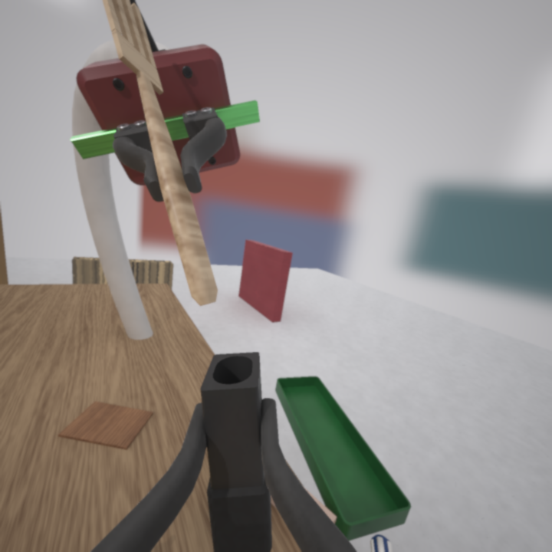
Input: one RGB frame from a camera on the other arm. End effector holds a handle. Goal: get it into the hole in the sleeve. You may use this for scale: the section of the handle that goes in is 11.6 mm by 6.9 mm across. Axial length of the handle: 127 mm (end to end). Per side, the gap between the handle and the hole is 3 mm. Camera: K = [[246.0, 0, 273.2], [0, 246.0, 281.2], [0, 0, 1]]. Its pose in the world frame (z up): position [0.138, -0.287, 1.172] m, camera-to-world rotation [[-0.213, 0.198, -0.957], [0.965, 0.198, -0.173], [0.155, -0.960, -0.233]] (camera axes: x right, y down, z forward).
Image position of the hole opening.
(233,368)
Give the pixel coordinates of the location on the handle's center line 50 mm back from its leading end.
(171,174)
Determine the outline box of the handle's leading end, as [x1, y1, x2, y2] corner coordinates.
[200, 301, 215, 306]
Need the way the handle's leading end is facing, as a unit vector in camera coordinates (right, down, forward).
[0.29, 0.96, -0.04]
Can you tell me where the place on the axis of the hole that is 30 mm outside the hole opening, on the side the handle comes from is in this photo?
(226,282)
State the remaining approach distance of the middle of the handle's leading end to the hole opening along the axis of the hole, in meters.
0.0204 m
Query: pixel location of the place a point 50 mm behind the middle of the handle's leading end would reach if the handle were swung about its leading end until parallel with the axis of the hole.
(193,155)
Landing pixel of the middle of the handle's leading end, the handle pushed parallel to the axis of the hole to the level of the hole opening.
(213,355)
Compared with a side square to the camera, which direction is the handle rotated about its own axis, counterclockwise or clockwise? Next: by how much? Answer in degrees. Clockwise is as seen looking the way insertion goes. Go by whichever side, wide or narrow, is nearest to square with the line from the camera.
Clockwise, 34°
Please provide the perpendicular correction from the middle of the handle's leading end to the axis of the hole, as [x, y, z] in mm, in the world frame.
[7.7, 11.0, 2.2]
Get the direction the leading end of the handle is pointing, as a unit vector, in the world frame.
[0.16, 0.47, -0.87]
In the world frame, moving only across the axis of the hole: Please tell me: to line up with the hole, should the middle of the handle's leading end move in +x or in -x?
+x
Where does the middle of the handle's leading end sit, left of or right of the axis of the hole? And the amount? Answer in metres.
Left, 0.0067 m
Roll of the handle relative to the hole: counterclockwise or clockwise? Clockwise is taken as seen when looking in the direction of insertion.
Clockwise
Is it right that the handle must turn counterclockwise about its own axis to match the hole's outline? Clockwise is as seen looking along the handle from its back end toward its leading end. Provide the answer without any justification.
Yes
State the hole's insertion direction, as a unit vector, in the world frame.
[0.00, 0.20, -0.98]
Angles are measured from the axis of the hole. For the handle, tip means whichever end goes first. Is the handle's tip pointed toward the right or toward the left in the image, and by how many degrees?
Toward the right, 11°
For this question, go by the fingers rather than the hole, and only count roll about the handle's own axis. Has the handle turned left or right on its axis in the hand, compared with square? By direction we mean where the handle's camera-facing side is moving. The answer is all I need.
Left
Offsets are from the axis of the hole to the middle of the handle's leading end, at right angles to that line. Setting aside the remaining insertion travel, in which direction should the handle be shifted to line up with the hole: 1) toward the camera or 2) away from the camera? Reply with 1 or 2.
1
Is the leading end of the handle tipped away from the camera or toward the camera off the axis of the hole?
Toward
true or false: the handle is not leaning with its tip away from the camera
true
